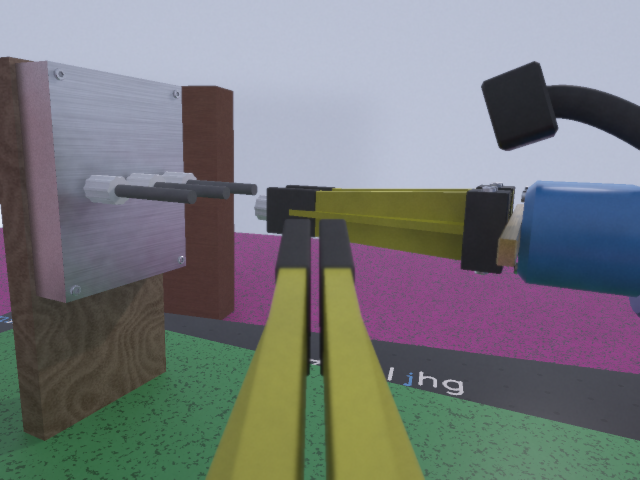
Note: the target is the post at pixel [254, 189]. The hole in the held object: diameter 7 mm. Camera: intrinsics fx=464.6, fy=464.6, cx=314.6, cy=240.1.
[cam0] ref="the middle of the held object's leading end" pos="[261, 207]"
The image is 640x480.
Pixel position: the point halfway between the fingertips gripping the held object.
[278, 207]
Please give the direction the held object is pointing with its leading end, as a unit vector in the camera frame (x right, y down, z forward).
[-0.88, -0.15, 0.45]
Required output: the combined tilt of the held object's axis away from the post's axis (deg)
3
